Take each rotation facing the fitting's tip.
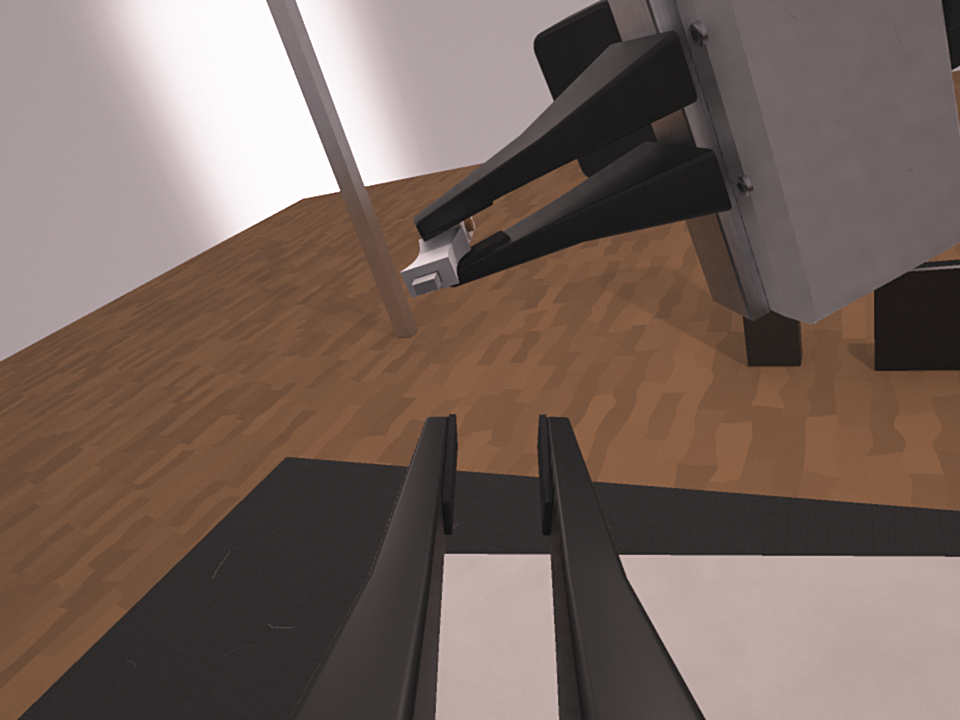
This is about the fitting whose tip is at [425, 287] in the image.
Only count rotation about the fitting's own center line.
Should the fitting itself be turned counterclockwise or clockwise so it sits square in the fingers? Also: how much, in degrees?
counterclockwise, 5.5°
